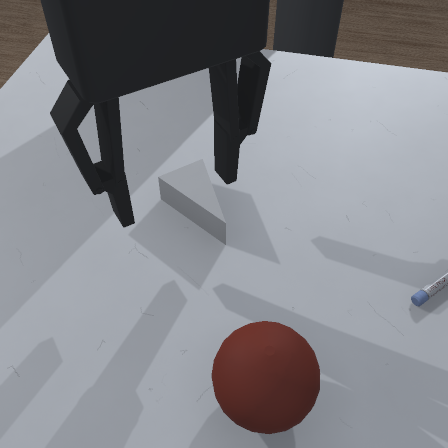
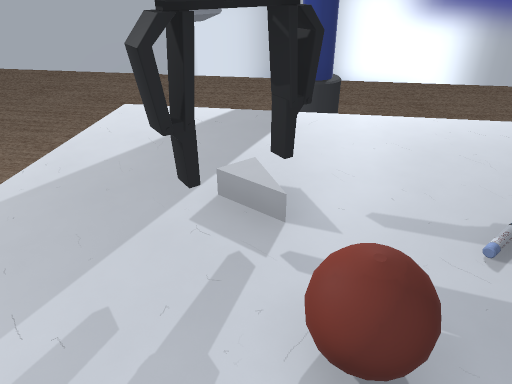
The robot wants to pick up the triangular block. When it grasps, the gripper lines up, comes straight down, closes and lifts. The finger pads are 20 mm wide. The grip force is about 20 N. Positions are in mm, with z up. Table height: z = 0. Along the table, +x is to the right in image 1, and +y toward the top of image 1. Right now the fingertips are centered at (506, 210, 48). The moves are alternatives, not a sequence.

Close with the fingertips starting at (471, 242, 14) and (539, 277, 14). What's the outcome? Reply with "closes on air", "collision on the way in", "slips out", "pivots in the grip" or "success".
success

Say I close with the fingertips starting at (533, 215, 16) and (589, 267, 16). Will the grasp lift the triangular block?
No

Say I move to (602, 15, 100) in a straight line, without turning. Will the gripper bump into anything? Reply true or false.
false

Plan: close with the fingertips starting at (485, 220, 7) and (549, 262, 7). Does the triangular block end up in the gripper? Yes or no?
Yes

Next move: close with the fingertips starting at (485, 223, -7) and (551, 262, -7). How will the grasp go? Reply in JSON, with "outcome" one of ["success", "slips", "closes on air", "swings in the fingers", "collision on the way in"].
{"outcome": "collision on the way in"}

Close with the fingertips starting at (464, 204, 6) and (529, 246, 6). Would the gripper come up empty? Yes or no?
Yes

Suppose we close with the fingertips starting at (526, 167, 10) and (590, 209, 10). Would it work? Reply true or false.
false
